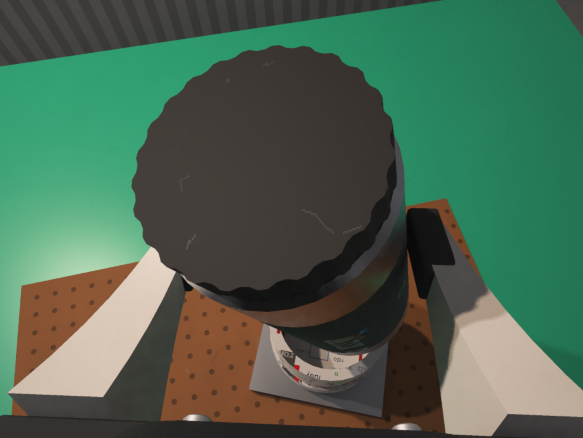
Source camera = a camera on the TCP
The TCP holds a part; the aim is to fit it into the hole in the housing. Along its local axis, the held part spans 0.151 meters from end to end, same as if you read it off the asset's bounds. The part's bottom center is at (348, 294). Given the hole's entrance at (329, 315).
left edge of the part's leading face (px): (295, 297)
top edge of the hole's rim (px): (327, 267)
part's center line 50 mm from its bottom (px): (332, 271)
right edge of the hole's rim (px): (380, 315)
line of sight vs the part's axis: 14°
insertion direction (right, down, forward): [0.02, 0.45, 0.89]
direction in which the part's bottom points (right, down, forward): [0.26, 0.36, 0.90]
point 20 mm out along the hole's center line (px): (331, 307)

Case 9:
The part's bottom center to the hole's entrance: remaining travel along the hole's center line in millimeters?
Unclear when looking along the axis: roughly 34 to 63 mm. A side view would help.
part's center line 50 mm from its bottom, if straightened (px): (360, 261)
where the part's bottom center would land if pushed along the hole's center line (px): (340, 317)

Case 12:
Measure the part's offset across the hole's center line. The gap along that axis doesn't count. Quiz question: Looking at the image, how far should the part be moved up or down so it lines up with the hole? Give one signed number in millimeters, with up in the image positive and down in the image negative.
+1.2 mm

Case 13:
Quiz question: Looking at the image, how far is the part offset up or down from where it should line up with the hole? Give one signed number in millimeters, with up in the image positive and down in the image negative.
-1.2 mm

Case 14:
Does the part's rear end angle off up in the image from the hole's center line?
no

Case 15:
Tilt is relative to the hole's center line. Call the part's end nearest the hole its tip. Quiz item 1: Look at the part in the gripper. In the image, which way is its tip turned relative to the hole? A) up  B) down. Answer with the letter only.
A

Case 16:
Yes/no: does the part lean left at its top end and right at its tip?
yes

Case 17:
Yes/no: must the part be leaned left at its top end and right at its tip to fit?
no
